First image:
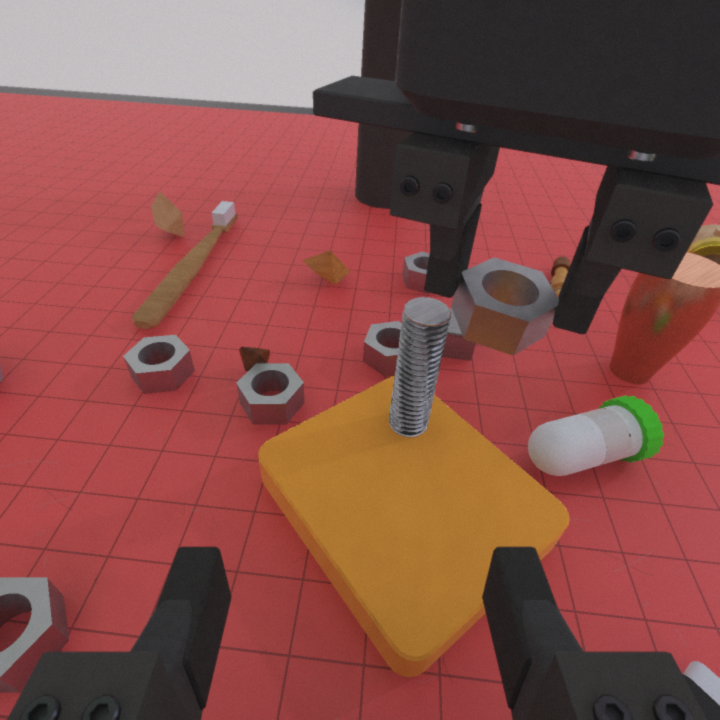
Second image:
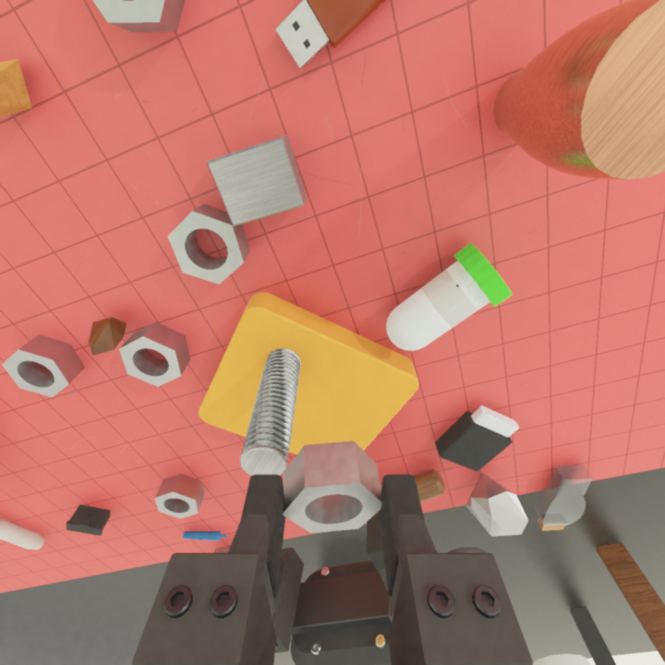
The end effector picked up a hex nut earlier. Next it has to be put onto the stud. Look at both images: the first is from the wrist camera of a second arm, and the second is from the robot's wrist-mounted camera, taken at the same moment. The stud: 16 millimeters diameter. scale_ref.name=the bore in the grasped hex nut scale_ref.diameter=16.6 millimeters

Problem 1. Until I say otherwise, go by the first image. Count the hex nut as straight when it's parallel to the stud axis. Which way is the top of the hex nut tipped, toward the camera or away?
toward
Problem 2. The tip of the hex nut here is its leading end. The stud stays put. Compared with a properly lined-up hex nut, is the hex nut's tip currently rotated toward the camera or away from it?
The tip is rotated 4.6° away from the camera.
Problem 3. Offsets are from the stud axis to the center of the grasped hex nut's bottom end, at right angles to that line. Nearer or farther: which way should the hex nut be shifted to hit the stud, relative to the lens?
Farther
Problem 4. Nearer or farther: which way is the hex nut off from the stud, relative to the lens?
Nearer
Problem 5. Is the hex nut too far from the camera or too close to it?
Too close to the camera, by 1.7 mm.
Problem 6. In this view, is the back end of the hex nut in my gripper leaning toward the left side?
No
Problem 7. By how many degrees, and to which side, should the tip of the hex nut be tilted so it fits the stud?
3.8° to the right
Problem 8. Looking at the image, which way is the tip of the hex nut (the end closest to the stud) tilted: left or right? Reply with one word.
left
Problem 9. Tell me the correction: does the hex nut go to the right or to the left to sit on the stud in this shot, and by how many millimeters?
To the left, 21.8 millimeters
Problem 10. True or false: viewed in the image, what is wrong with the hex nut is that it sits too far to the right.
True
